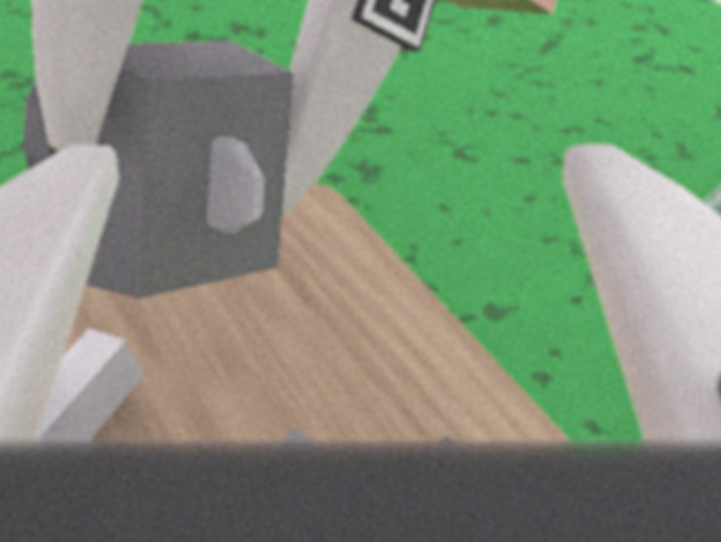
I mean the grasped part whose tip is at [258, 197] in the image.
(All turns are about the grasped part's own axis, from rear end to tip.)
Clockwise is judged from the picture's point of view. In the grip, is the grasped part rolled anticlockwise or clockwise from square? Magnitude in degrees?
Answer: 20° anticlockwise

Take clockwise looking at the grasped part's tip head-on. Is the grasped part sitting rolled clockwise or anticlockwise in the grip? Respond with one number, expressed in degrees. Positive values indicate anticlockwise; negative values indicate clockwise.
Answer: 20

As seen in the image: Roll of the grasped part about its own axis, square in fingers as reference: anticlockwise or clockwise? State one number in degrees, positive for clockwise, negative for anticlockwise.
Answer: -20
